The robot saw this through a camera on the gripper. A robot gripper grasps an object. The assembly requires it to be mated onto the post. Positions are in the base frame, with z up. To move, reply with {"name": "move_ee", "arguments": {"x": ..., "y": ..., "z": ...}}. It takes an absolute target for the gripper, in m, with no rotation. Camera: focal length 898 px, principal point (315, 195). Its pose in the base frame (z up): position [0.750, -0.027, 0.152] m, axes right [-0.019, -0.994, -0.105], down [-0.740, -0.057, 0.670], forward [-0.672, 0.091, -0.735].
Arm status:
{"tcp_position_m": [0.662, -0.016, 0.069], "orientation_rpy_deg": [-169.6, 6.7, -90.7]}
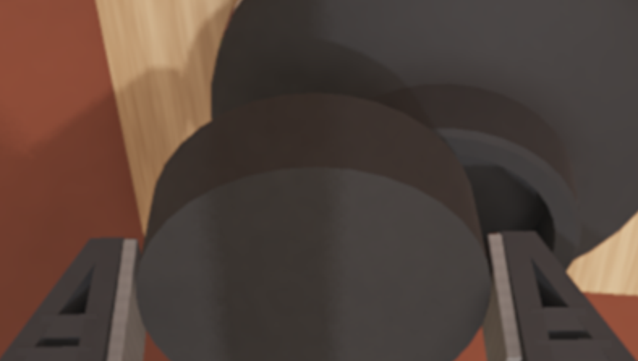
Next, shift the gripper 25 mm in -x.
{"name": "move_ee", "arguments": {"x": 0.637, "y": -0.016, "z": 0.069}}
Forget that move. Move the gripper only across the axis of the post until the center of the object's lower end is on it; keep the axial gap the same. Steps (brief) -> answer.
Now at [0.662, -0.016, 0.069]
Move by [-0.006, -0.018, 0.000]
x: 0.662 - 0.006 = 0.656
y: -0.016 - 0.018 = -0.034
z: 0.069 + 0.000 = 0.069
=> {"name": "move_ee", "arguments": {"x": 0.656, "y": -0.034, "z": 0.069}}
